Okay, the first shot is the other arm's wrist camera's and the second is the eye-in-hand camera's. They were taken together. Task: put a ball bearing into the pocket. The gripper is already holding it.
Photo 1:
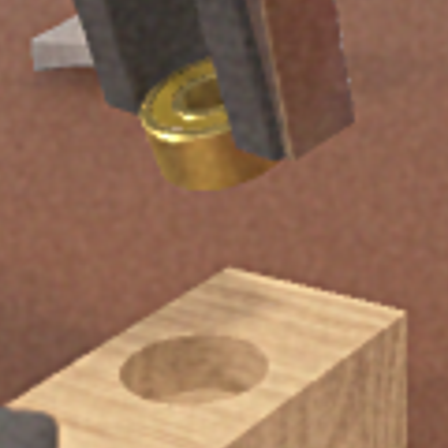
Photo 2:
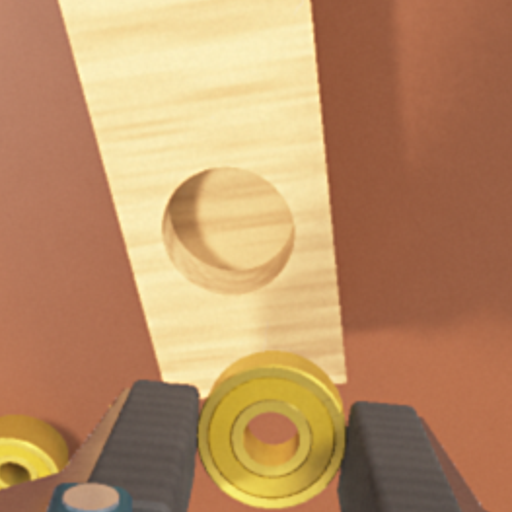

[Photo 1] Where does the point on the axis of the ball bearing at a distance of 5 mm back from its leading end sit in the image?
[217, 116]
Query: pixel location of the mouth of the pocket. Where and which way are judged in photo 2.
[228, 234]
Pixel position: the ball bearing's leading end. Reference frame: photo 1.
[227, 146]
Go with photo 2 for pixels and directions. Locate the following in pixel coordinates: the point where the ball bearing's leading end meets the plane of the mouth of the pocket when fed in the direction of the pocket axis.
[277, 329]
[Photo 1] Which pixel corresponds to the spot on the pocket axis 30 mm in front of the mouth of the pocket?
[177, 152]
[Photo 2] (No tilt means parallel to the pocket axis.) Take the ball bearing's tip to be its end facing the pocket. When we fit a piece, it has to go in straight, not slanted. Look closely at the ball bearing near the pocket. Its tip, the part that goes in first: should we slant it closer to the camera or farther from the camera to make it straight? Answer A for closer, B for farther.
A
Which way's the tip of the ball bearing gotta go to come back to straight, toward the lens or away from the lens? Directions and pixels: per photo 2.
Toward
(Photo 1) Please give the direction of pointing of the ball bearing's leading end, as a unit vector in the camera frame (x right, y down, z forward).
[0.23, 0.61, 0.76]
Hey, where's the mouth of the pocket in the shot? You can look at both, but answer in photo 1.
[194, 368]
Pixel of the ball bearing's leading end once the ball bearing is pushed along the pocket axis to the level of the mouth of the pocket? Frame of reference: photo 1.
[237, 311]
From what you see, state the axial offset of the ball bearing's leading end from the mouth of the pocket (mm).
25
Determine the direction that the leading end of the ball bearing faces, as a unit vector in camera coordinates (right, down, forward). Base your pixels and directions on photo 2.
[0.04, -0.34, 0.94]
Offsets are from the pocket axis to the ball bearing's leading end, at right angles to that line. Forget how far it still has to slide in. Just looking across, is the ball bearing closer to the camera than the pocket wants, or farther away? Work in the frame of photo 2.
farther away
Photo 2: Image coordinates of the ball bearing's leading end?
[273, 419]
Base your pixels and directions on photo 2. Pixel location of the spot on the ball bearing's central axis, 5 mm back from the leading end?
[272, 430]
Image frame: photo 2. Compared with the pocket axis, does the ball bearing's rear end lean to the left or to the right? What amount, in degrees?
3° left
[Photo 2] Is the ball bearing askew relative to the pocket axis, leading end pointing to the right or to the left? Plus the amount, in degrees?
3° right
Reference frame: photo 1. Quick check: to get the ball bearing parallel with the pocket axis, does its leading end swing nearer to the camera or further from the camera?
nearer
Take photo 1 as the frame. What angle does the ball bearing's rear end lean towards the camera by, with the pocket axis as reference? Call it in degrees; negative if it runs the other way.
14
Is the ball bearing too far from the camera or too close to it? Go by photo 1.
Too far from the camera, by 16 mm.
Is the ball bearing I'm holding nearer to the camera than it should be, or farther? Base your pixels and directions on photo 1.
It's farther than it should be.
